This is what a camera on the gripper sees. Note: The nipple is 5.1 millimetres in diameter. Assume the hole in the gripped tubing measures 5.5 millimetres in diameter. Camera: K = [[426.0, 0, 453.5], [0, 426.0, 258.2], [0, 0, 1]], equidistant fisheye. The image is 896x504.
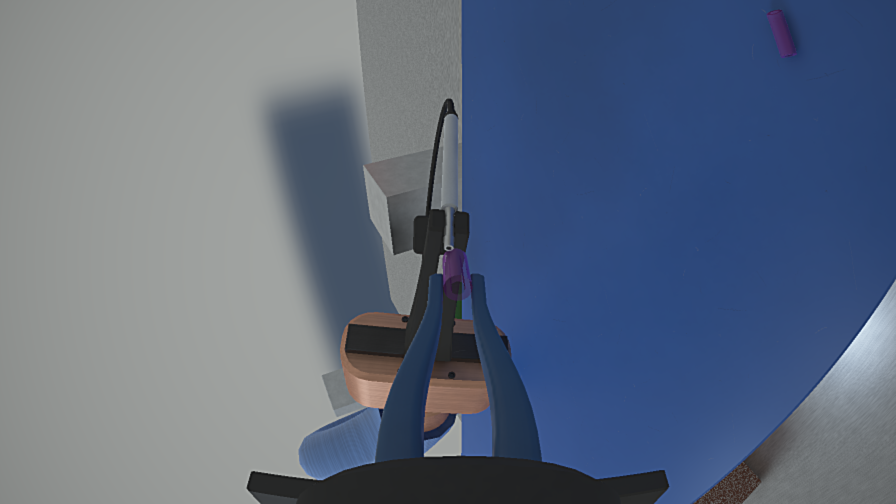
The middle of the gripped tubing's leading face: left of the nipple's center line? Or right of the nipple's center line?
right
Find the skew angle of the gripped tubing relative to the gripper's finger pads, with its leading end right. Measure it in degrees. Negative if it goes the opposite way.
-2
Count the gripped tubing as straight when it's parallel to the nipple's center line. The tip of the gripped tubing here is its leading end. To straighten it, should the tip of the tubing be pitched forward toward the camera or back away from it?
The tip should be pitched forward toward the camera.
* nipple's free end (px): (448, 248)
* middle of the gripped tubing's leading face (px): (454, 259)
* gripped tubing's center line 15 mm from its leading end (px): (456, 274)
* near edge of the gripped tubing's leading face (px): (454, 248)
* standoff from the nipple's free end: 6.8 mm
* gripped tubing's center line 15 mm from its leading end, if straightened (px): (454, 288)
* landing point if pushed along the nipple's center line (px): (454, 247)
